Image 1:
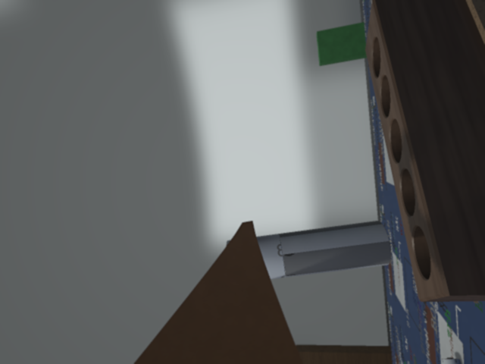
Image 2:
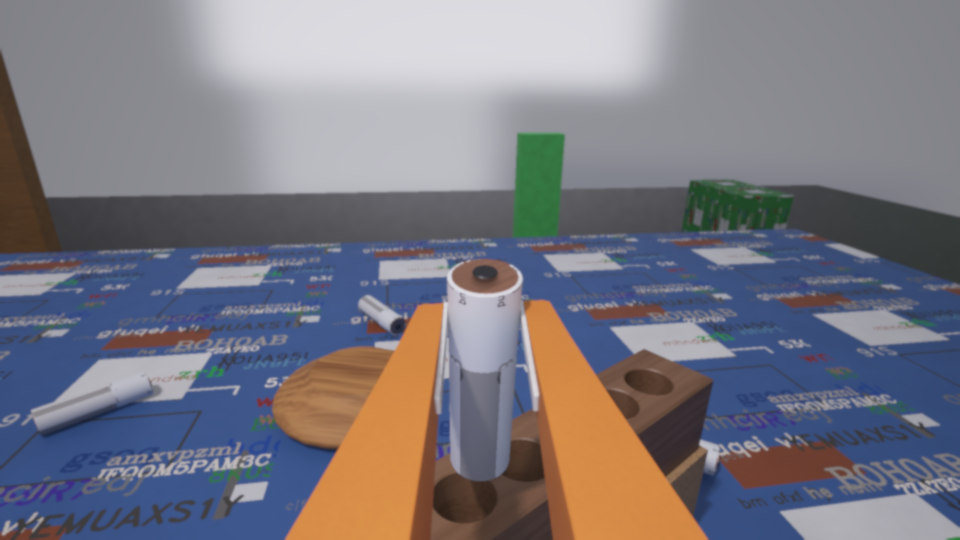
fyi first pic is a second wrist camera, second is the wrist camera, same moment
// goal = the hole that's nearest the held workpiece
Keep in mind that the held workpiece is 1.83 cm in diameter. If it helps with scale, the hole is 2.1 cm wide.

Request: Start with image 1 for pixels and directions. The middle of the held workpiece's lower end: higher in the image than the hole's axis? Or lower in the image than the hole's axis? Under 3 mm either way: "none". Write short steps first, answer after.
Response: Tip at (382, 242), hole at (420, 252)
Gap along the axis ≈ 14.0 mm
Pushed straight in, it lands at (419, 240)
Its miss has a component of 12.3 px up in the image
Scale that way ≈ 2.54 px/mm
Offset = 12.3 / 2.54 = 4.8 mm
=> higher
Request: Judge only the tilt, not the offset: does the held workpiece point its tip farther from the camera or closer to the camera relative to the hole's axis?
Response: farther
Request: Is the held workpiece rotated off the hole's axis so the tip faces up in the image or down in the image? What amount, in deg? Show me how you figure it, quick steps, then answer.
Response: Tip at (382, 242)
30 mm back along its center line: (310, 251)
If it were straight, that would be at (309, 246)
The difference has a component of 5.4 px down in the image
At about 2.38 px/mm, that's 5.4 / 2.38 = 2.3 mm
Its back end leans asin(2.3 / 30) = 4° that way, so its tip points up in the image
=> 4° up
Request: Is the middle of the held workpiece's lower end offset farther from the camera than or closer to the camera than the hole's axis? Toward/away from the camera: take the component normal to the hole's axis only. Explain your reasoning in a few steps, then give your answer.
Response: Image 1: tip at (382, 242), hole at (420, 252)
Image 2: tip at (479, 456), hole at (464, 494)
Let g be the gap along the axis, d the offset away from image 1's camera, and s the offset downward in image 1
s ≈ -4.8 mm
In image 1 it looks 13.2 mm out along the axis: 0.97 g + 0.26 d = 13.2
In image 2 it looks 4.8 mm across the axis (right is positive): -0.46 d - 0.89 s = 4.8
Solving: g = 13.9 mm, d = -1.1 mm
=> closer
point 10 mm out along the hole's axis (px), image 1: (394, 253)
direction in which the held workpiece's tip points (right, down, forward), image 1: [0.99, -0.14, -0.07]
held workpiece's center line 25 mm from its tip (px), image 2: (481, 397)
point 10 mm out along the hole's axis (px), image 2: (464, 469)
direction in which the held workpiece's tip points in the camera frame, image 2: [-0.02, 0.86, 0.50]
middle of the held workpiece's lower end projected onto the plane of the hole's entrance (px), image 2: (479, 491)
